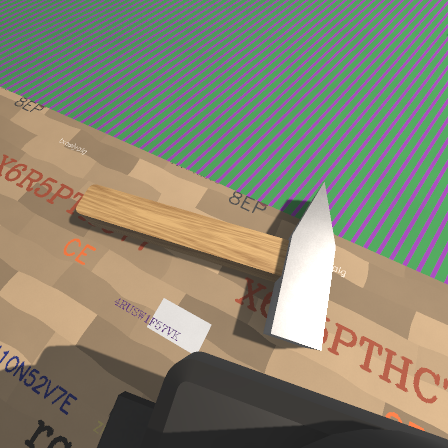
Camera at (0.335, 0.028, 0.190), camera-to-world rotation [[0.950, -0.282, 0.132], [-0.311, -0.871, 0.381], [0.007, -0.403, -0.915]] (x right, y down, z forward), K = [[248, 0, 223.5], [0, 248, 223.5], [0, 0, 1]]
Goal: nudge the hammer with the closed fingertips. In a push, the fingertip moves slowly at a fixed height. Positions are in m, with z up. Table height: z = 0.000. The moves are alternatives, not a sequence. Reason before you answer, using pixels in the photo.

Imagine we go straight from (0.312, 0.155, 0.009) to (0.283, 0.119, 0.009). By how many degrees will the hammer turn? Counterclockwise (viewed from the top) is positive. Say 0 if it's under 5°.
Center of mass: (291, 268)
Path: (150, 188) to (122, 234)
Looking along the push, its line passes 0.129 m right of the center of mass.
Pushing on the right turns it counterclockwise.
Answer: 15

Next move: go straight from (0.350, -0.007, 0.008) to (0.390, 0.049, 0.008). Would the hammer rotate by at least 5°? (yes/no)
Center of mass: (291, 268)
Path: (262, 383) to (285, 278)
Looking along the push, its line passes 0.002 m left of the center of mass.
That leaves almost no lever to turn it.
Answer: no

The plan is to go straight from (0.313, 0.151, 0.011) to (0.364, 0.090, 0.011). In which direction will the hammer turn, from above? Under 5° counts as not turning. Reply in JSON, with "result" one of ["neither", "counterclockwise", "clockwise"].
Center of mass: (291, 268)
Path: (151, 190) to (233, 237)
Looking along the push, its line passes 0.001 m right of the center of mass.
The fingertip meets that side 76° from head-on, so it slides along it, and the force ends up right of the center of mass.
That turns it counterclockwise.
Answer: {"result": "counterclockwise"}

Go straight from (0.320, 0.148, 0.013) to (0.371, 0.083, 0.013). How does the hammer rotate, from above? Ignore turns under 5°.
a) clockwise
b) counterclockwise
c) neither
Center of mass: (291, 268)
Path: (160, 189) to (244, 242)
Looking along the push, its line passes 0.001 m right of the center of mass.
The fingertip meets that side 74° from head-on, so it slides along it, and the force ends up right of the center of mass.
That turns it counterclockwise.
Answer: b

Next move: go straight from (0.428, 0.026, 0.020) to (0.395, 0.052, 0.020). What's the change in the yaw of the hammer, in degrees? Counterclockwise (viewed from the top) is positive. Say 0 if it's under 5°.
Center of mass: (291, 268)
Path: (354, 289) to (294, 268)
Looking along the push, its line passes 0.001 m left of the center of mass.
That leaves almost no lever to turn it.
Answer: 0
